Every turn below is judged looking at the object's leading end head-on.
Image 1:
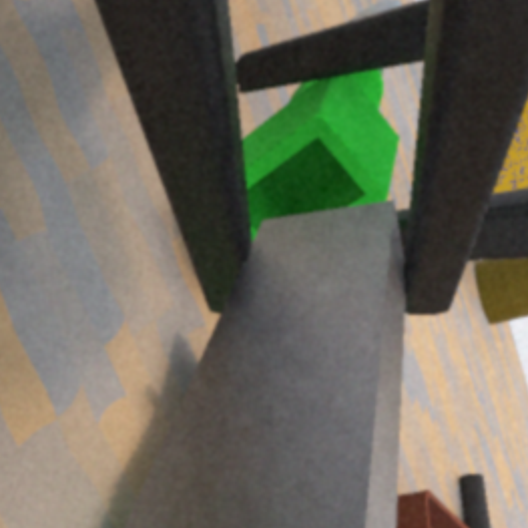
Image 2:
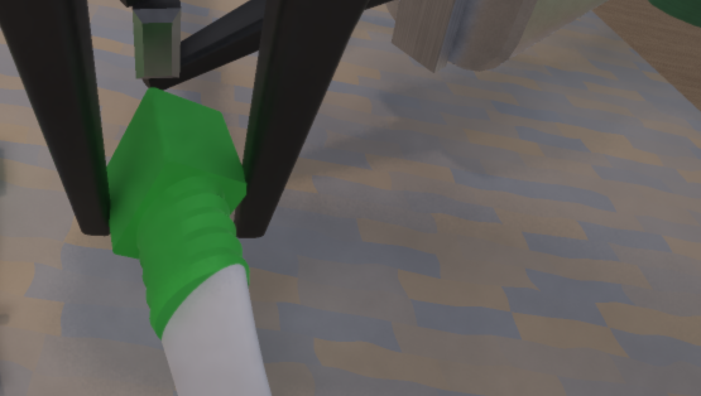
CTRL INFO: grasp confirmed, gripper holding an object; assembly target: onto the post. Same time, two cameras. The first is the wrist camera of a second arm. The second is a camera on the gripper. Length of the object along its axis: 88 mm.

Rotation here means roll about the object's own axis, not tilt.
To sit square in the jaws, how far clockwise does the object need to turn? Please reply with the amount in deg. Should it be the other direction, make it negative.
27
